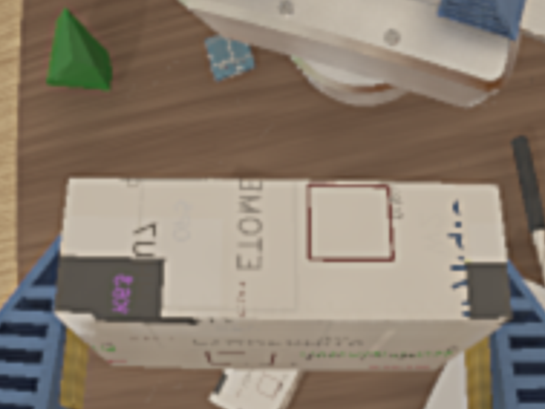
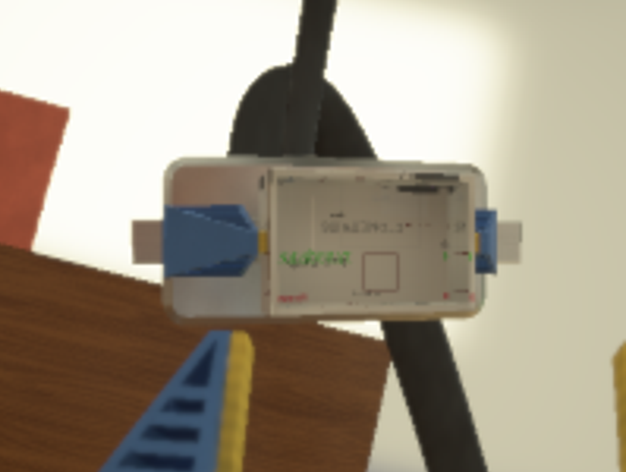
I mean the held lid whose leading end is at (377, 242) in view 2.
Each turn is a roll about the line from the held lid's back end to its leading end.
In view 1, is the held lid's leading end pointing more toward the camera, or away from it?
away
